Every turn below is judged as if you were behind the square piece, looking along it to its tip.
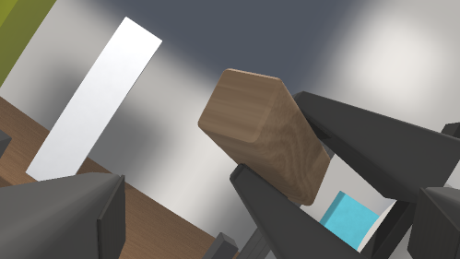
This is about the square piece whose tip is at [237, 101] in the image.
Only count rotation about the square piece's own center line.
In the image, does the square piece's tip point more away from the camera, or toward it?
toward
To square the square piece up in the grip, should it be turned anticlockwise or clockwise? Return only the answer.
anticlockwise
